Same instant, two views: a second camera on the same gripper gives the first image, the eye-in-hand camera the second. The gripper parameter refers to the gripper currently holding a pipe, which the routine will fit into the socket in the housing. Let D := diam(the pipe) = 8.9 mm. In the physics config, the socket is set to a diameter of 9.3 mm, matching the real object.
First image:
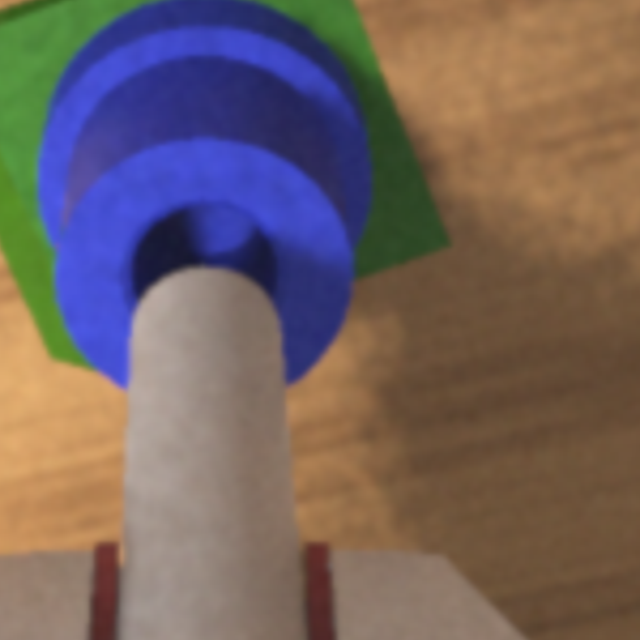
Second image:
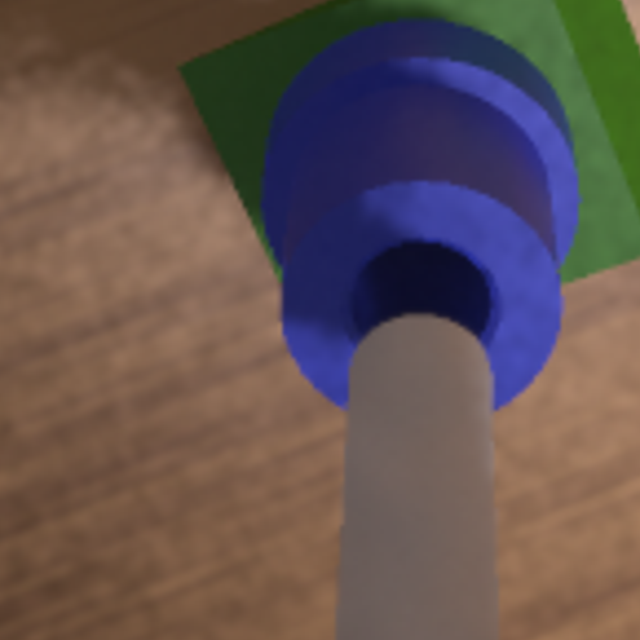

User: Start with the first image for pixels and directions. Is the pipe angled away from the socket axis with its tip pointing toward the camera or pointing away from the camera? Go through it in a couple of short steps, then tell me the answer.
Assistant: If it were straight, the pipe would be seen about 25° from end-on
It's seen about 22° from end-on
Its tail end leans 25 - 22 = 3° toward the camera, so its tip points away from the camera
Final answer: away
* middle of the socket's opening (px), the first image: (204, 277)
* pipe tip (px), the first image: (205, 337)
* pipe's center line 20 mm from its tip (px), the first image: (208, 482)
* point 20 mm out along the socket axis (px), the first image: (203, 423)
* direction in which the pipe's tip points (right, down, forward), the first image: [-0.01, -0.28, 0.96]
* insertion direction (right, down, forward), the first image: [0.00, -0.33, 0.94]
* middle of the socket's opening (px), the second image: (421, 308)
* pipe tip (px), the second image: (419, 375)
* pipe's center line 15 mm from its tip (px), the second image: (418, 517)
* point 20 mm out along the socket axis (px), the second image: (422, 471)
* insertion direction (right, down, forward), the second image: [0.00, -0.44, 0.90]
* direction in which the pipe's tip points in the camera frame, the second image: [0.01, -0.49, 0.87]
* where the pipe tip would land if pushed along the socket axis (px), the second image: (419, 308)
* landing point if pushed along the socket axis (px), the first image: (206, 277)
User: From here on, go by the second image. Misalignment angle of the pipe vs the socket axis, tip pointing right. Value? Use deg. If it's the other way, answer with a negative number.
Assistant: 1
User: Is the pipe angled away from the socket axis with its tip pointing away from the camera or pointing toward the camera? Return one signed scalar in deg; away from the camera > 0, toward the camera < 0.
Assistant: -3
